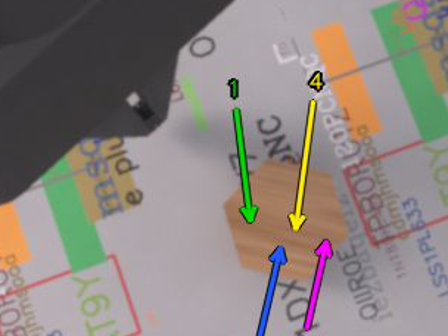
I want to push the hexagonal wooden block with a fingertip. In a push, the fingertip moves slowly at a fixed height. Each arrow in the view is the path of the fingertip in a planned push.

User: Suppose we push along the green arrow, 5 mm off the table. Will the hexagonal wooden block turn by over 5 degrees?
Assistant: Yes
